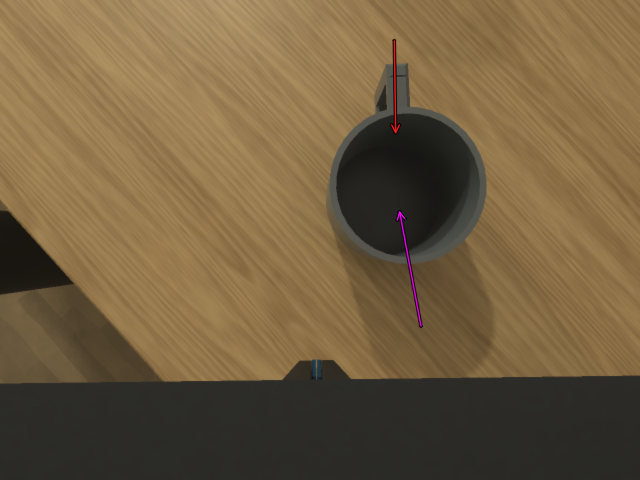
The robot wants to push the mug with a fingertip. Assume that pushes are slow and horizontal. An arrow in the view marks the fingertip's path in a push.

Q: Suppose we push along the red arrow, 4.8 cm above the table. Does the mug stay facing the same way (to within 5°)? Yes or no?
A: Yes
